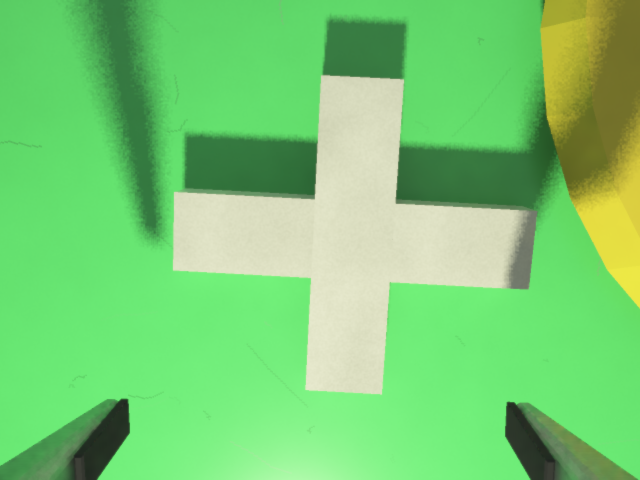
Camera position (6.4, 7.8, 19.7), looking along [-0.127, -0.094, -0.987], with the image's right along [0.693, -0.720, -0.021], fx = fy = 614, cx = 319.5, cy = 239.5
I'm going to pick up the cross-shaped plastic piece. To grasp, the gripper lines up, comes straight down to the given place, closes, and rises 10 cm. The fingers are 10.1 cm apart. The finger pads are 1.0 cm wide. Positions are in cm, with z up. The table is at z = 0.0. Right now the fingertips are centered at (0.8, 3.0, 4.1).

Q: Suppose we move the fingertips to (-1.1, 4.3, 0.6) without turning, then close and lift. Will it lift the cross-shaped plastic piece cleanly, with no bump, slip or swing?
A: No.

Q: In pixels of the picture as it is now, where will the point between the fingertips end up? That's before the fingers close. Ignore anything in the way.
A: (251, 385)
